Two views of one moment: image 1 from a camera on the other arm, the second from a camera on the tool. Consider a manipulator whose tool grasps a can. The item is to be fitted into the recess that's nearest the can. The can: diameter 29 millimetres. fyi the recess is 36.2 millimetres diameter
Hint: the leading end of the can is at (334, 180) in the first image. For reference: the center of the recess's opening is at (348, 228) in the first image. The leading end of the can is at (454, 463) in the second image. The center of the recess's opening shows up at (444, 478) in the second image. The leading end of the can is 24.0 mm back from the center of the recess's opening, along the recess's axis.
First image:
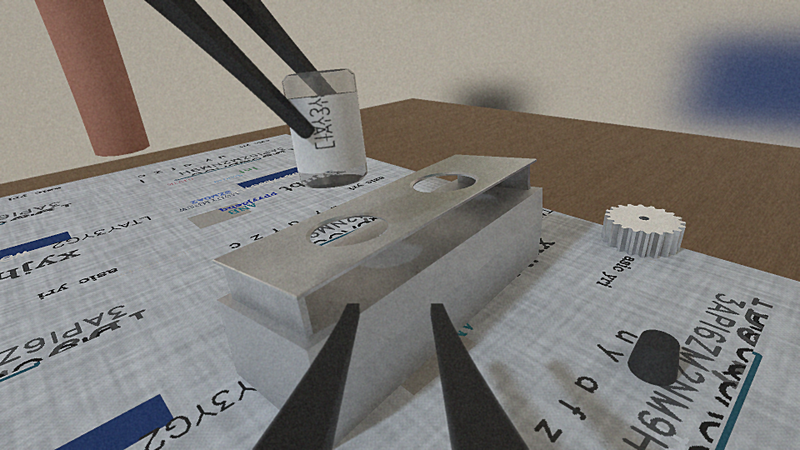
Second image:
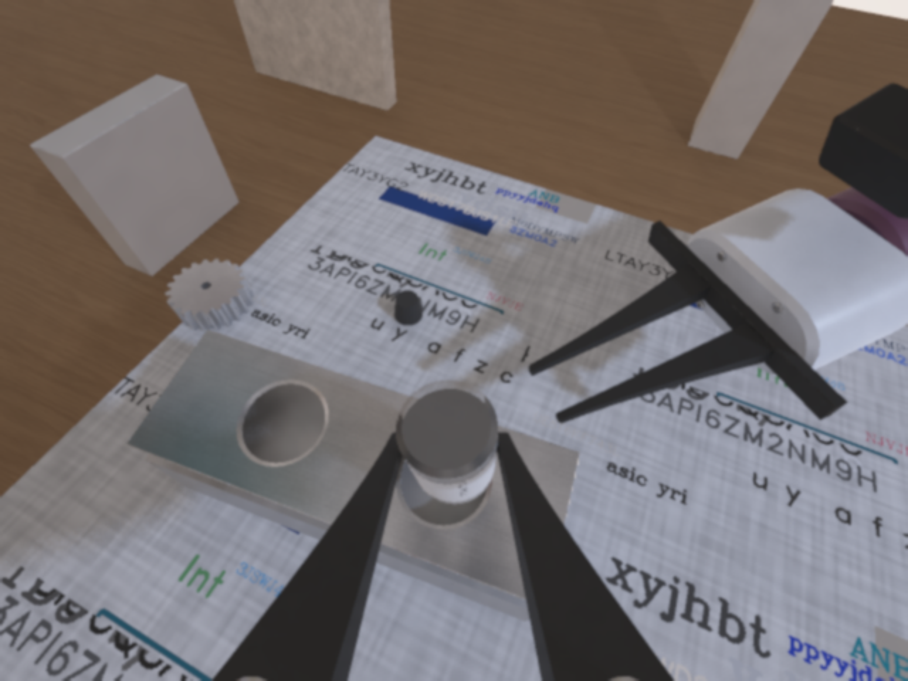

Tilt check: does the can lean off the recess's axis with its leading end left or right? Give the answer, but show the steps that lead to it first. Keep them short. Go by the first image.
Leading end at (334, 180)
30 mm back along its center line: (323, 108)
If it were straight, that would be at (321, 109)
The difference has a component of 2.2 px right
At about 2.49 px/mm, that's 2.2 / 2.49 = 0.9 mm
Its tail end leans asin(0.9 / 30) = 2° that way, so its leading end points left
So: left
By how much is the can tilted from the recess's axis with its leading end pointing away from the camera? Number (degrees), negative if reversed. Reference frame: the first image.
-3
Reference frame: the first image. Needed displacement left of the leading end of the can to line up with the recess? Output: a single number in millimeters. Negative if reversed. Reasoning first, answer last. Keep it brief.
Leading end at (334, 180), recess at (348, 228)
Gap along the axis ≈ 24.0 mm
Pushed straight in, it lands at (344, 232)
Its miss has a component of 5.1 px left
Scale that way ≈ 2.22 px/mm
Offset = 5.1 / 2.22 = 2.3 mm
So: -2.3
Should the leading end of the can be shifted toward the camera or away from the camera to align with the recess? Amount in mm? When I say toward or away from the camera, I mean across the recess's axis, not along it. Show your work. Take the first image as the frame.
The first image: leading end at (334, 180), recess at (348, 228)
The second image: leading end at (454, 463), recess at (444, 478)
Let g be the gap along the axis, d the offset away from the first image's camera, and s the offset to the right in the first image
s ≈ -2.3 mm
In the first image it looks 21.0 mm out along the axis: 0.94 g + 0.35 d = 21.0
In the second image it looks 4.5 mm across the axis (right is positive): -0.9 d - 0.43 s = 4.5
Solving: g = 23.8 mm, d = -3.9 mm
So: away, 3.9 mm
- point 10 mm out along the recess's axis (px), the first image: (345, 207)
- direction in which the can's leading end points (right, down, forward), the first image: [0.10, 0.94, 0.32]
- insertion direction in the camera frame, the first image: [0.13, 0.92, 0.36]
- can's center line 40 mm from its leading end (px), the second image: (447, 429)
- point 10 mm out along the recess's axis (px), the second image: (443, 472)
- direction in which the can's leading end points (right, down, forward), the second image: [0.05, 0.47, 0.88]
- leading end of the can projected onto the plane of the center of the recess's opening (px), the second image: (454, 477)
